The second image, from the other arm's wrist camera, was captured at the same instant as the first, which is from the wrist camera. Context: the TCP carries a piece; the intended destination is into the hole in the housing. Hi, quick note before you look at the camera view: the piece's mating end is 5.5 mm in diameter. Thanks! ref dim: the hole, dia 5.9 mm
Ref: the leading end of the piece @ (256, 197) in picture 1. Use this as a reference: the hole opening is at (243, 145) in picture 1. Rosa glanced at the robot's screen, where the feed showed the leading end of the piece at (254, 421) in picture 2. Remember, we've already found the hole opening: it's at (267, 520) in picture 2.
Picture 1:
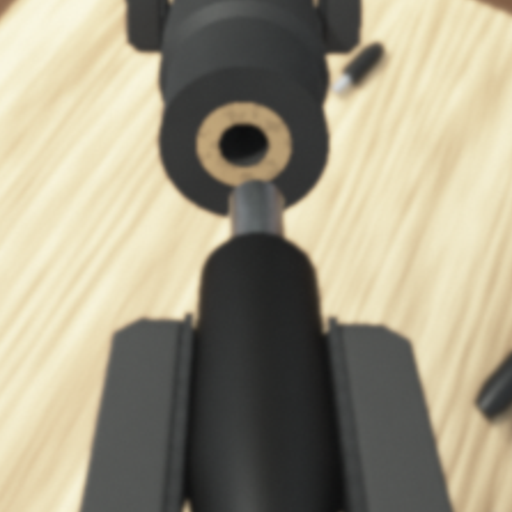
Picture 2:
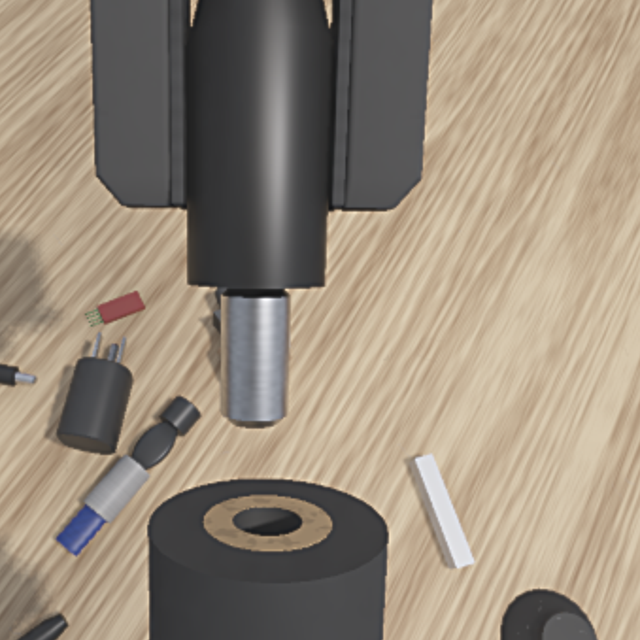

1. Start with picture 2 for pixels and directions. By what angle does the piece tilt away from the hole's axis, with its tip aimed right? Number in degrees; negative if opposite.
0
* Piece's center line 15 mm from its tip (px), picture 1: (259, 322)
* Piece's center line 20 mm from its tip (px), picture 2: (258, 163)
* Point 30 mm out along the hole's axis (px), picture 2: (275, 142)
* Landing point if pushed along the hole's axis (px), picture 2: (252, 520)
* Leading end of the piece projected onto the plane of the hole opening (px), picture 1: (254, 145)
